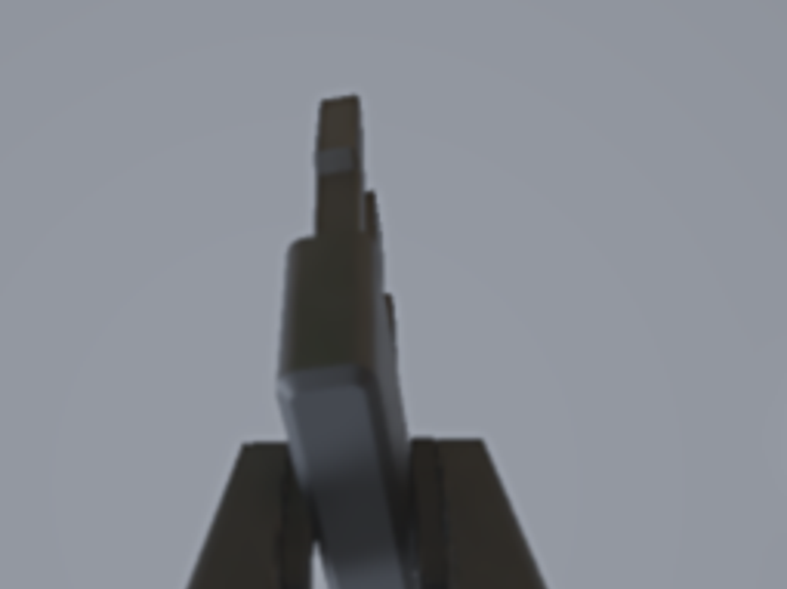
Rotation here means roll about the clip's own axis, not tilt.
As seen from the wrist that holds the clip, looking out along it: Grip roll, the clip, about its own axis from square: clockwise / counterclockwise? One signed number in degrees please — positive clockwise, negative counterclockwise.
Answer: -8

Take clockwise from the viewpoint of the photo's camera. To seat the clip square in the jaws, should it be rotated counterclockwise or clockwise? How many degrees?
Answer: Clockwise, 8 degrees

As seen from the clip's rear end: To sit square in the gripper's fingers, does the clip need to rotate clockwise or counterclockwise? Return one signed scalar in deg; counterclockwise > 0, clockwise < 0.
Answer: -8
